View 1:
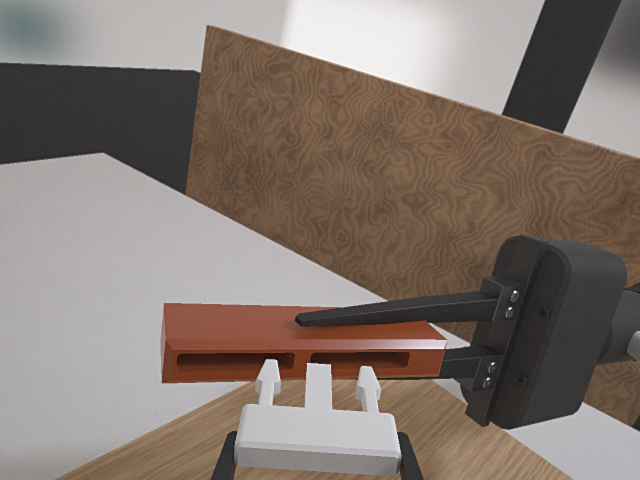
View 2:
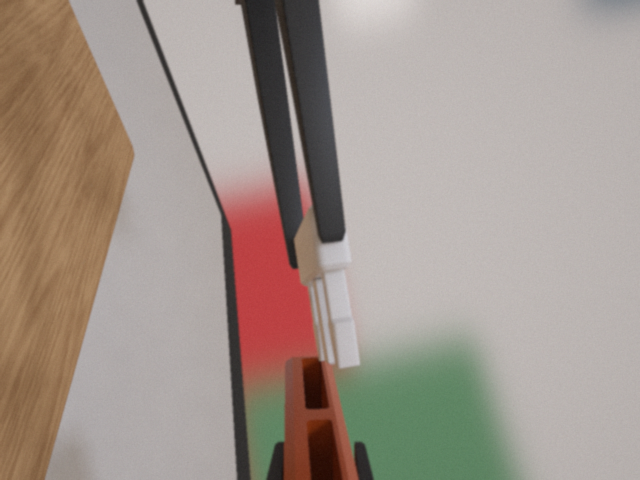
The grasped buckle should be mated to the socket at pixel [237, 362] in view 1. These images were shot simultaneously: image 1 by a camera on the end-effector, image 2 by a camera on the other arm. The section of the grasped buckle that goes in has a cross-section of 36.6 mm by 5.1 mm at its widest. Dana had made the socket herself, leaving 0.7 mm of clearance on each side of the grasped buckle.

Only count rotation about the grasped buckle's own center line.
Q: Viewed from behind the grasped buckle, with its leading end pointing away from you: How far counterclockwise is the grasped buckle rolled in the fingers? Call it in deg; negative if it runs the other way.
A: -4
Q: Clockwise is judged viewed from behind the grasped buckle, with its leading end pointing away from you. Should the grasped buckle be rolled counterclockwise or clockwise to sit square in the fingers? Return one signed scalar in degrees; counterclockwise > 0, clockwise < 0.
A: 4
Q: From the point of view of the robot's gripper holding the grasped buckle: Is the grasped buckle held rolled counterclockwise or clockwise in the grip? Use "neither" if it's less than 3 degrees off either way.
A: Clockwise
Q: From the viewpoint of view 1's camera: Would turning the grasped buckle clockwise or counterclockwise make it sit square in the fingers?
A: Counterclockwise
